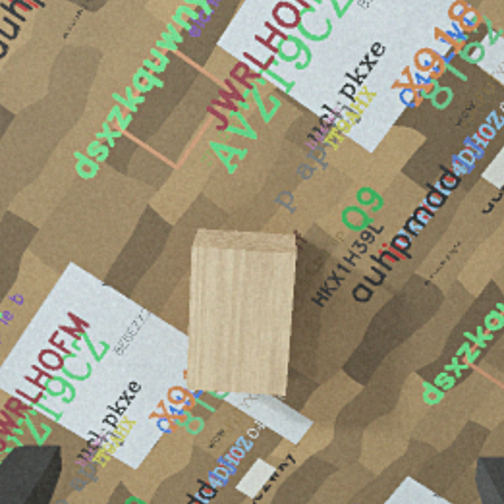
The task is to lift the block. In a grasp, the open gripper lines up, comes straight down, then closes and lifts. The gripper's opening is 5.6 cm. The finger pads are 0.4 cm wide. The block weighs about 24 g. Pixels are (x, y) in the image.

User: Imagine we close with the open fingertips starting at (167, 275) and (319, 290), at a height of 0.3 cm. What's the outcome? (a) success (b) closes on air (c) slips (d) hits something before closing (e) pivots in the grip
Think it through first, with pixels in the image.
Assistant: Way in: clear.
The fingers overlap it by 1.9 cm from their tips.
Width at the pads: 3.5 cm
Once gripped, the pads press on it head-on.
Weight: about 24 g
Center of mass: (241, 311), 0.8 cm horizontally from the middle of where it's gripped
The pads can hold that.
Answer: a
